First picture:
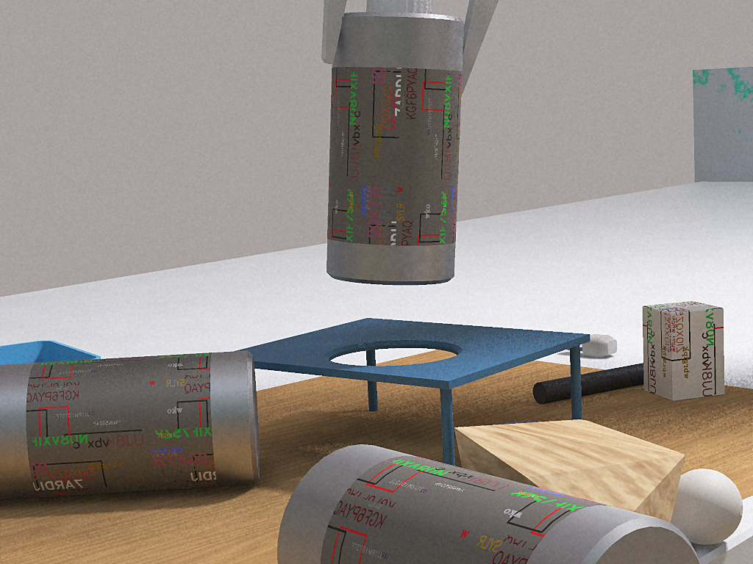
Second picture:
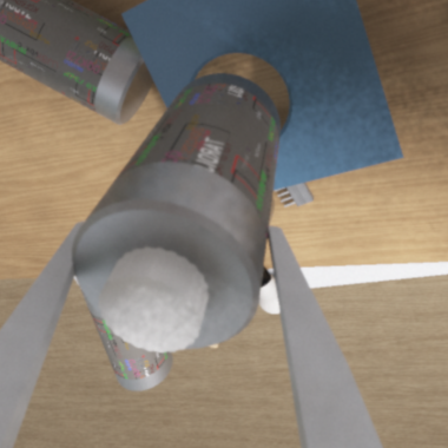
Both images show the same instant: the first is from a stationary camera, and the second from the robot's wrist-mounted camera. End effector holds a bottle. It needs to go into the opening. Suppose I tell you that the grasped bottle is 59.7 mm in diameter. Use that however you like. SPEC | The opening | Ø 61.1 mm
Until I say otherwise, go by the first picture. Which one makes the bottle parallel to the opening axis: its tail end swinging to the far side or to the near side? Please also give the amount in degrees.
near side, 1 degree
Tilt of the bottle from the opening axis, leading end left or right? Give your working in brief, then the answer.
Leading end at (390, 277)
50 mm back along its center line: (393, 170)
If it were straight, that would be at (385, 170)
The difference has a component of 8.4 px right
At about 2.16 px/mm, that's 8.4 / 2.16 = 3.9 mm
Its tail end leans asin(3.9 / 50) = 4° that way, so its leading end points left
Final answer: left
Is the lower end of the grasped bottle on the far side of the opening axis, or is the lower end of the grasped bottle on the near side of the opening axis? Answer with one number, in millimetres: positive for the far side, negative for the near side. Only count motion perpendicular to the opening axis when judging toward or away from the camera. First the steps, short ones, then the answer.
The first picture: leading end at (390, 277), opening at (393, 352)
The second picture: leading end at (223, 126), opening at (237, 105)
Let g be the gap along the axis, d the offset away from the first picture's camera, and s the offset to the right in the first picture
s ≈ 0.1 mm
In the first picture it looks 34.9 mm out along the axis: 0.98 g + 0.18 d = 34.9
In the second picture it looks 13.5 mm out along the axis: 0.38 g - 0.92 d - 0.01 s = 13.5
Solving: g = 35.6 mm, d = 0.0 mm
Final answer: 0.0
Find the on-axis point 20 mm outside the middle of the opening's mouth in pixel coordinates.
(391, 310)
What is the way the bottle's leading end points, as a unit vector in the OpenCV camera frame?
[-0.03, 0.99, 0.12]
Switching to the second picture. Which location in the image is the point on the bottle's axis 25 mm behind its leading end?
(215, 147)
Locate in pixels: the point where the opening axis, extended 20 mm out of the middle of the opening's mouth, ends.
(230, 116)
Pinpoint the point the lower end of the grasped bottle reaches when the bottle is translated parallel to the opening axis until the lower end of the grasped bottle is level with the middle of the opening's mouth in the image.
(237, 105)
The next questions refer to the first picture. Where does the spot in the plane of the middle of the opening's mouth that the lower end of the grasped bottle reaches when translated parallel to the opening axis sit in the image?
(393, 352)
